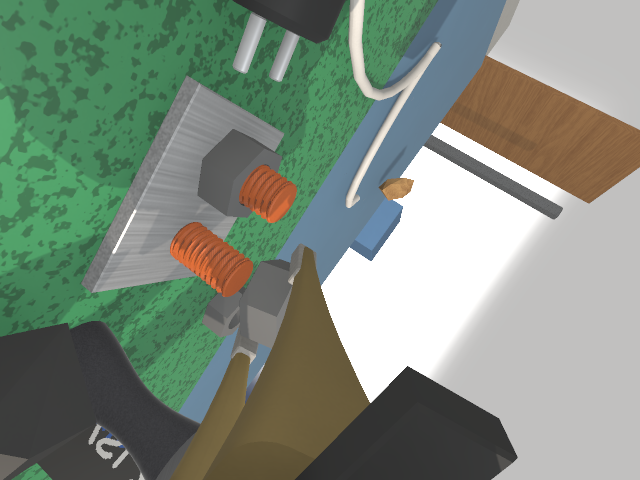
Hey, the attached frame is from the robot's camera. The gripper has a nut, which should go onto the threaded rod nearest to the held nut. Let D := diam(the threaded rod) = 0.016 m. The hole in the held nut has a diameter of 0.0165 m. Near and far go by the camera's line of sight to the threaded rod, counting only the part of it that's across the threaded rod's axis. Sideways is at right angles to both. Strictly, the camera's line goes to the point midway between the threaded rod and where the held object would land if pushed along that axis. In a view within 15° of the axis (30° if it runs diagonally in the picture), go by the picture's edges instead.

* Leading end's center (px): [260, 295]
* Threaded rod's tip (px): [239, 279]
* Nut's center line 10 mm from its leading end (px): [285, 305]
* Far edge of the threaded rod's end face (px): [244, 283]
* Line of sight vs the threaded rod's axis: 70°
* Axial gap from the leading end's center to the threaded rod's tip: 10 mm

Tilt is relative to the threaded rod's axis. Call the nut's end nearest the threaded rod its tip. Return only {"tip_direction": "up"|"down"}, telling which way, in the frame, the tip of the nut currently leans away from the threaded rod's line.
{"tip_direction": "down"}

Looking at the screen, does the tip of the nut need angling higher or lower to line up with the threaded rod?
Higher

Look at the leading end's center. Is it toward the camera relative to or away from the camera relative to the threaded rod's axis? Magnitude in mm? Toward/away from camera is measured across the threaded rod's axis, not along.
0 mm

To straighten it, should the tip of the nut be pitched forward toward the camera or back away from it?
The tip should be pitched forward toward the camera.

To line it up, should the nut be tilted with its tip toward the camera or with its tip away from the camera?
Tilt it 7° with its tip toward the camera.
